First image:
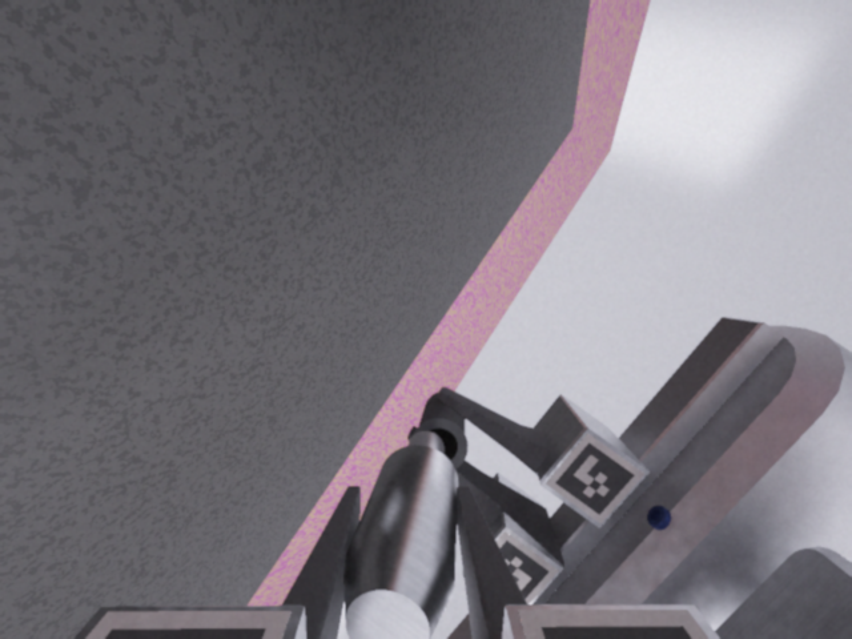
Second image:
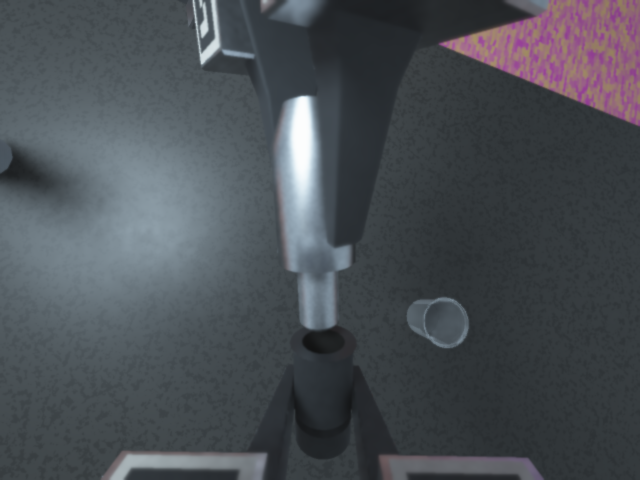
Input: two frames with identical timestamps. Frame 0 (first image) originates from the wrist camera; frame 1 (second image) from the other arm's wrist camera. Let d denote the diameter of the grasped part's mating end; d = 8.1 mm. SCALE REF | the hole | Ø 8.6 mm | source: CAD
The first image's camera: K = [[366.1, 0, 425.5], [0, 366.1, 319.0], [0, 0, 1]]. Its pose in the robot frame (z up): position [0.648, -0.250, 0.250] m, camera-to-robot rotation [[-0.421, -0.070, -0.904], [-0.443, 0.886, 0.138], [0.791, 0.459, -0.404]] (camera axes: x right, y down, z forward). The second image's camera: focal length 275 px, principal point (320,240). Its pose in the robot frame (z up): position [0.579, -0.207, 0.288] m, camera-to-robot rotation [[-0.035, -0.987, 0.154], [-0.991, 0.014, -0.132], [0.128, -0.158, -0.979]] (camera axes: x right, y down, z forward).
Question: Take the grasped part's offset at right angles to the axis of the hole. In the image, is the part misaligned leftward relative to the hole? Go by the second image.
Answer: Yes
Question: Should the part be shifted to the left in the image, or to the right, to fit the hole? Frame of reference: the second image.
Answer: It should be shifted to the right.
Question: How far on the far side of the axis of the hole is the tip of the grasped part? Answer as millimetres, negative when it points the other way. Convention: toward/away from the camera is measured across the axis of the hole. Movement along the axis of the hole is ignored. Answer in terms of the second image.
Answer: 2.9
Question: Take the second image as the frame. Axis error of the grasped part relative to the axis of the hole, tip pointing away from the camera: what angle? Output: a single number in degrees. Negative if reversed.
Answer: 1
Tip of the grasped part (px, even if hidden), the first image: (426,445)
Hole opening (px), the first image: (439,445)
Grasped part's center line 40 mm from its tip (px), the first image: (390,612)
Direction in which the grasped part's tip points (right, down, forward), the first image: [0.11, -0.16, 0.98]
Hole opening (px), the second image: (323,341)
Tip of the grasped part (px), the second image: (319,323)
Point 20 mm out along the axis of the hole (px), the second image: (323,243)
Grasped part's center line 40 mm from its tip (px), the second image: (311,116)
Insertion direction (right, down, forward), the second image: [0.00, 0.98, 0.22]
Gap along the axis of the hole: 2.1 mm
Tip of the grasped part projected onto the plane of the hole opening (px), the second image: (319,333)
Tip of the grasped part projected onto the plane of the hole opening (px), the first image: (427,441)
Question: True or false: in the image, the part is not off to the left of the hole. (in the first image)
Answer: False
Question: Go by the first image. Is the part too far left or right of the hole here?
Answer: left
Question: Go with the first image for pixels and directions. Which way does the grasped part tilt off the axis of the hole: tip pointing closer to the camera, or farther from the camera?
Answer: Closer
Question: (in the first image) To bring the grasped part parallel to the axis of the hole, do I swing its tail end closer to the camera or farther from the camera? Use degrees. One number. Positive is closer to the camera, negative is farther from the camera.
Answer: 2
